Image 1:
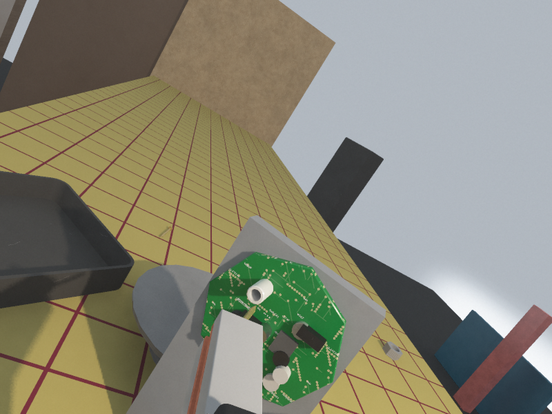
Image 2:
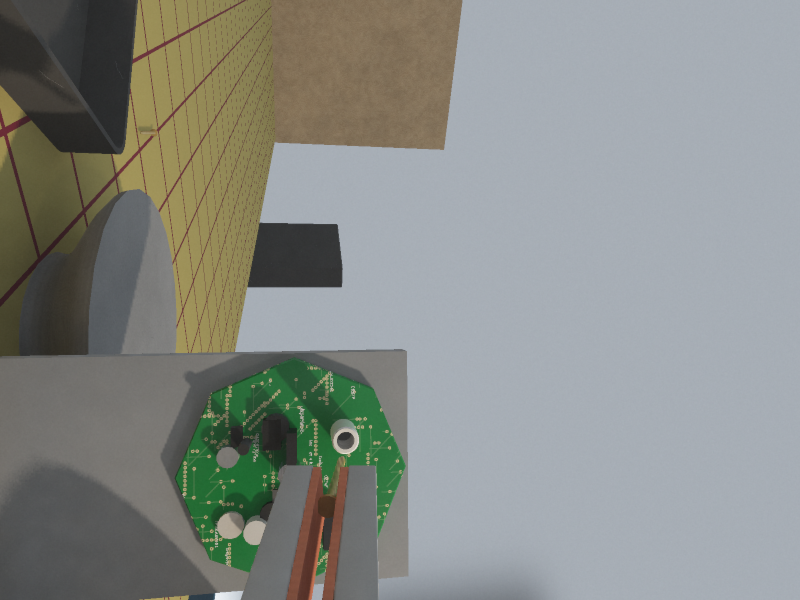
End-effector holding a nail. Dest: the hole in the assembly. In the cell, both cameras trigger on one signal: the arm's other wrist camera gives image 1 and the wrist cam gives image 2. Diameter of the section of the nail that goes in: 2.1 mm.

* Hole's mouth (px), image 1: (255, 295)
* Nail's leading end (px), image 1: (255, 305)
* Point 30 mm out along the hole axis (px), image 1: (220, 322)
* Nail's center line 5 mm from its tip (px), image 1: (250, 312)
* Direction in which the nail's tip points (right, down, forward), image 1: [0.33, -0.22, 0.92]
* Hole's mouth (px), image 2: (345, 440)
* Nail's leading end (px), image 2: (342, 456)
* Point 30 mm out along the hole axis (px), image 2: (355, 472)
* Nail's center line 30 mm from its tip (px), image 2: (328, 505)
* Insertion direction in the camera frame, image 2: [-0.16, 0.03, 0.99]
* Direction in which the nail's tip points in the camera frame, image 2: [0.00, -0.04, 1.00]
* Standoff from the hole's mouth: 0.43 cm
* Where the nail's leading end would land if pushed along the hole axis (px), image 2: (341, 452)
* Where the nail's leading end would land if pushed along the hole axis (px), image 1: (260, 302)

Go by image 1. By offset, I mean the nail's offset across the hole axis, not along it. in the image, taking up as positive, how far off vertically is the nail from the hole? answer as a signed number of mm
-2.6 mm

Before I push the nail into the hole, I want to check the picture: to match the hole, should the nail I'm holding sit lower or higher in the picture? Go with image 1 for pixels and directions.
higher

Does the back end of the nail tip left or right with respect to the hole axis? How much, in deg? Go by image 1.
Left, 2°

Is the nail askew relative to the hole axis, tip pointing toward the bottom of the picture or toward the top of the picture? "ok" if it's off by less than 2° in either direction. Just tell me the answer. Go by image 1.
Up

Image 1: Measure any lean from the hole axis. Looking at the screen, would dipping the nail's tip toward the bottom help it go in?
Yes

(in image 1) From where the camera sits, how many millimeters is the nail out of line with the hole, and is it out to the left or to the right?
2.0 mm, to the right

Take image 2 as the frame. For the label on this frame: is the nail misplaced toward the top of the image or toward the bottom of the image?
Bottom
